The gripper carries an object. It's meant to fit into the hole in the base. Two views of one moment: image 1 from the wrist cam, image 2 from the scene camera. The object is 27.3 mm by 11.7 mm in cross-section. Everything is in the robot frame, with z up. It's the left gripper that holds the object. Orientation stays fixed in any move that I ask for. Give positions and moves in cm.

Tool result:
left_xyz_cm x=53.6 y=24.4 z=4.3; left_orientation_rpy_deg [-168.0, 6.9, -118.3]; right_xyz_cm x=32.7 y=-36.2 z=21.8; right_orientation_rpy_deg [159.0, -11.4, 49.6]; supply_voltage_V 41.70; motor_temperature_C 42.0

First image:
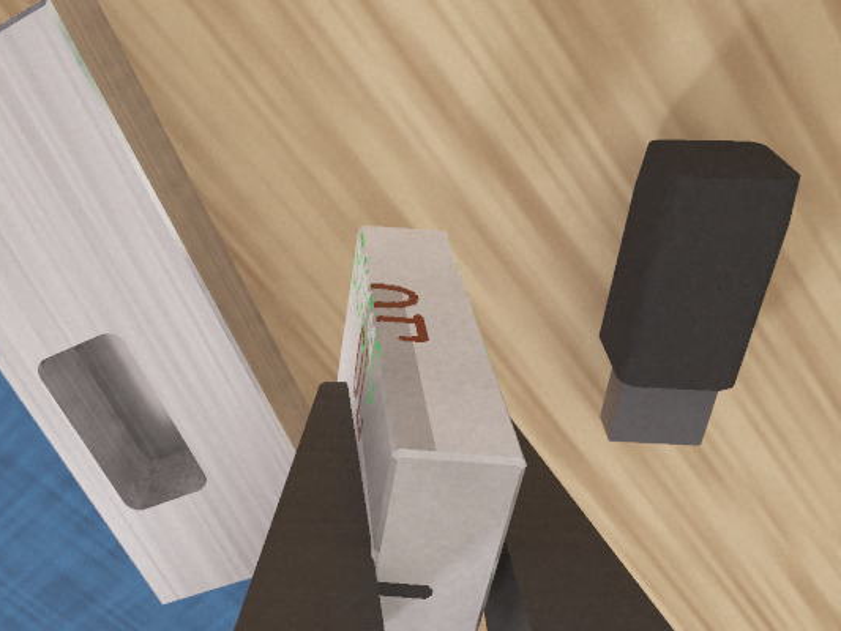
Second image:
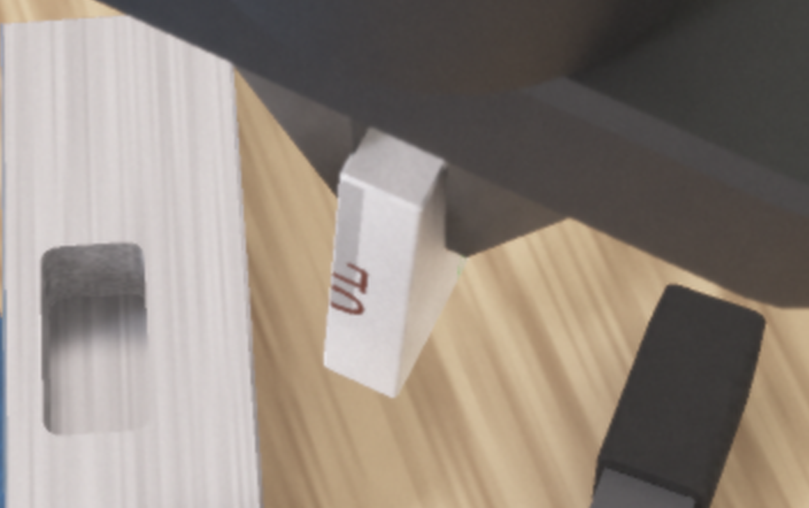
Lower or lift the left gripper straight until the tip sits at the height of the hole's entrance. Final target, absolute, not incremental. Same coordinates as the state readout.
x=53.6 y=24.4 z=4.2
